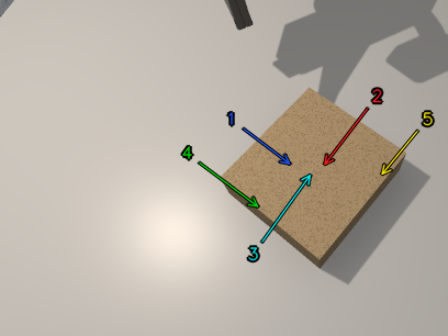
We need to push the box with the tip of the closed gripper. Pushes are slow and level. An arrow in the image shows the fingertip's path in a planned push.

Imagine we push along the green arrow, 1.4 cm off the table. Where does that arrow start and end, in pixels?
From (199, 162) to (257, 206)

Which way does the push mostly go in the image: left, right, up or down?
right

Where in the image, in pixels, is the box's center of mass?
(314, 173)

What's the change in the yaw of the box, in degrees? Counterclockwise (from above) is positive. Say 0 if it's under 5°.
20
